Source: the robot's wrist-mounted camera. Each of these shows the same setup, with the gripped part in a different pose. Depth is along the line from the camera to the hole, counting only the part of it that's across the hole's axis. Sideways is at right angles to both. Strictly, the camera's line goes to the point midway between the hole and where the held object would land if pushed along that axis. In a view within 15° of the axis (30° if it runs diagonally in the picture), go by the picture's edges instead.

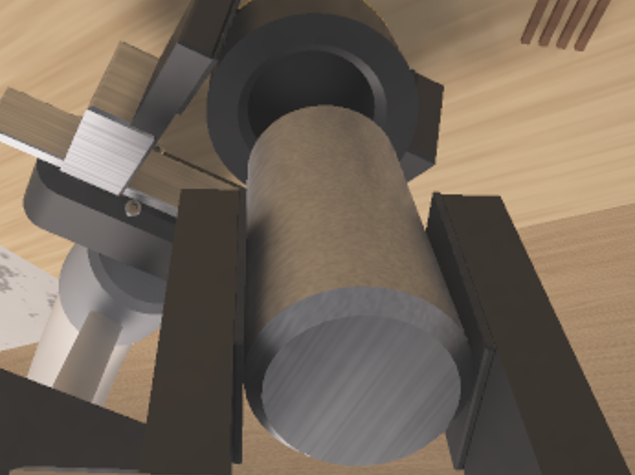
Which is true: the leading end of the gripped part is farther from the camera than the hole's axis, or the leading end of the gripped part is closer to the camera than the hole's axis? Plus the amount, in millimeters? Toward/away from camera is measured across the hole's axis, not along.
0 mm
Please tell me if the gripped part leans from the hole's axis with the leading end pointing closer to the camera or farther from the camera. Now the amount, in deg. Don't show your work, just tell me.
0.0°
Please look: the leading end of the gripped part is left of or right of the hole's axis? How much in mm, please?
0 mm
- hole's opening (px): x=311, y=114
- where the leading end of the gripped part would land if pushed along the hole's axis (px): x=311, y=114

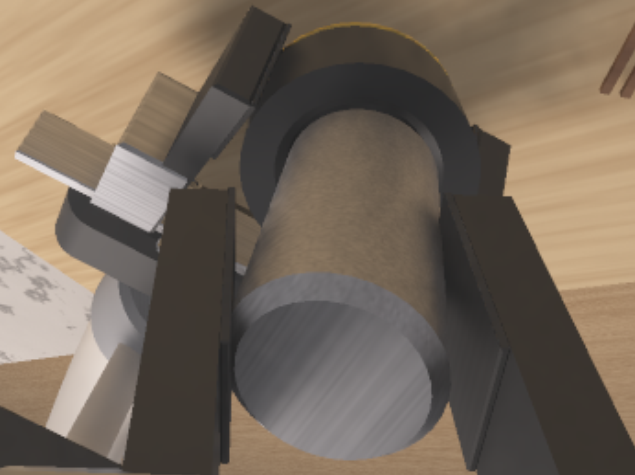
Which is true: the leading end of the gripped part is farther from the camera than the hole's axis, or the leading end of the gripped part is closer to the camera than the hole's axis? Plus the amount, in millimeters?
closer, 2 mm
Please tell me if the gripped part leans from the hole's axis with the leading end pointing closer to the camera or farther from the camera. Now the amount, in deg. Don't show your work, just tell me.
farther, 1.9°
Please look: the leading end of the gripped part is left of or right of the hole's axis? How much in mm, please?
right, 1 mm
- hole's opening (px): x=357, y=173
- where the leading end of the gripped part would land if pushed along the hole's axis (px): x=360, y=161

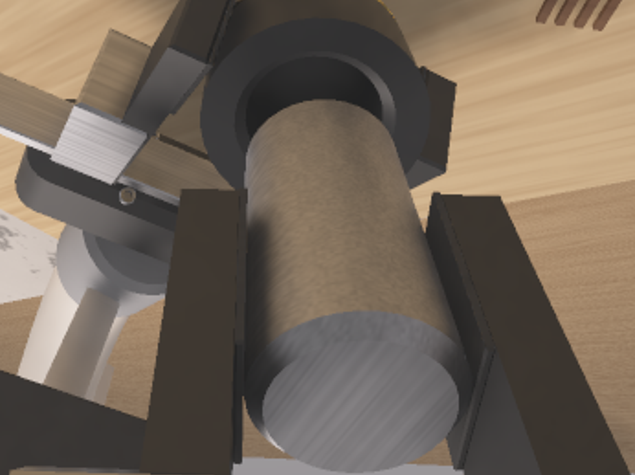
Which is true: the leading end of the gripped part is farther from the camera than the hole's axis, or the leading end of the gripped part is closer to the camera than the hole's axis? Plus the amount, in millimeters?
0 mm
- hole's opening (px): x=314, y=123
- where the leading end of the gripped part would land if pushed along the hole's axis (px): x=314, y=124

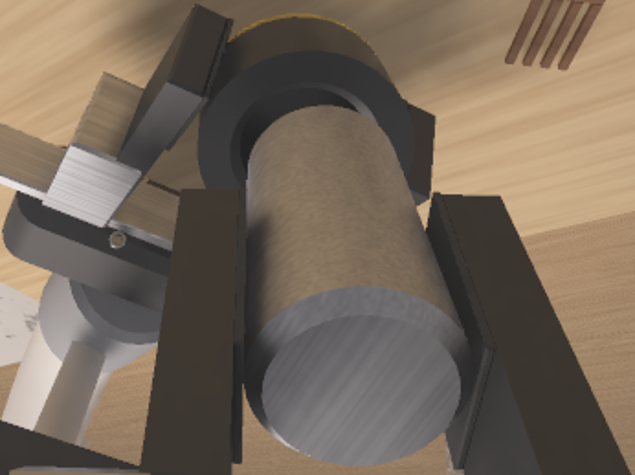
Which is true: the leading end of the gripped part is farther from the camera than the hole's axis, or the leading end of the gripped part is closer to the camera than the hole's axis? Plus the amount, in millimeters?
closer, 5 mm
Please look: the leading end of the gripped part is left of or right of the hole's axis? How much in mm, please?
right, 2 mm
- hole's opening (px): x=305, y=152
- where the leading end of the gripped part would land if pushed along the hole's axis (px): x=310, y=126

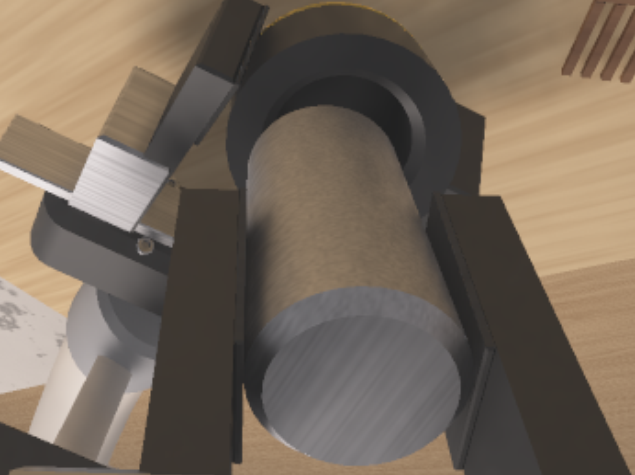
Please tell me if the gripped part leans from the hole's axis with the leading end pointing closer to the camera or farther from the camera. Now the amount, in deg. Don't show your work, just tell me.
closer, 3.1°
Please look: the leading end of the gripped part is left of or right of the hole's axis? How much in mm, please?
left, 4 mm
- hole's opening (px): x=342, y=145
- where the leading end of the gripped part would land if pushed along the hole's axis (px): x=318, y=148

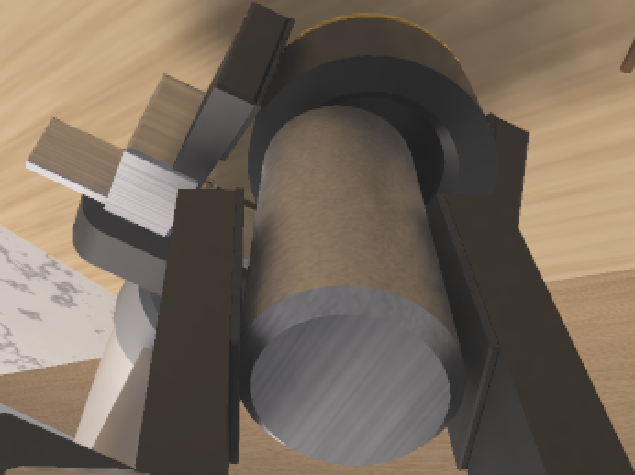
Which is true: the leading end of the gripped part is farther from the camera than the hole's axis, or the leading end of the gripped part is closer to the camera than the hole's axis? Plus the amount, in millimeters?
closer, 1 mm
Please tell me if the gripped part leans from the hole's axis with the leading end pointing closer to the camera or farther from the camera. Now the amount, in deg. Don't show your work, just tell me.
closer, 0.2°
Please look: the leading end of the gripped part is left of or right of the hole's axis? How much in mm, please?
left, 5 mm
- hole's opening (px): x=369, y=170
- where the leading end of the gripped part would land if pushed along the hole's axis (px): x=337, y=165

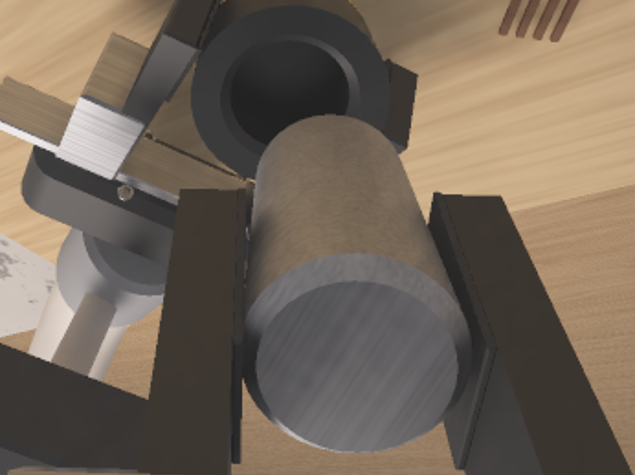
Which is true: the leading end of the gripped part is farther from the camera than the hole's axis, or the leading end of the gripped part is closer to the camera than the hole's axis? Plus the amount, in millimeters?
farther, 2 mm
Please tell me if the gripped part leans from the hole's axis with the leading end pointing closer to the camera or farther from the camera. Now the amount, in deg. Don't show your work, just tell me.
farther, 7.6°
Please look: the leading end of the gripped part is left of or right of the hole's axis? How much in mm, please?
right, 5 mm
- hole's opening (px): x=290, y=100
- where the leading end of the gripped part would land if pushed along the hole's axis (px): x=315, y=105

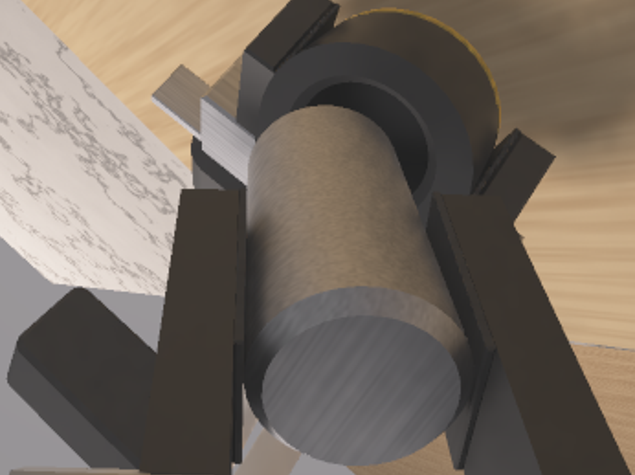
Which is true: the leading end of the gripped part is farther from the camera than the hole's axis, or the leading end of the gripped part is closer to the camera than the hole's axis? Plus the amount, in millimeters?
closer, 1 mm
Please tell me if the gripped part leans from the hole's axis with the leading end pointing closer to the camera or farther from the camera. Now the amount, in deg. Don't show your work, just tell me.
farther, 17.2°
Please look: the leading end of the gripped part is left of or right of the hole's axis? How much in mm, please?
left, 3 mm
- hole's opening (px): x=357, y=150
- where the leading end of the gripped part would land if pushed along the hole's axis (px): x=350, y=136
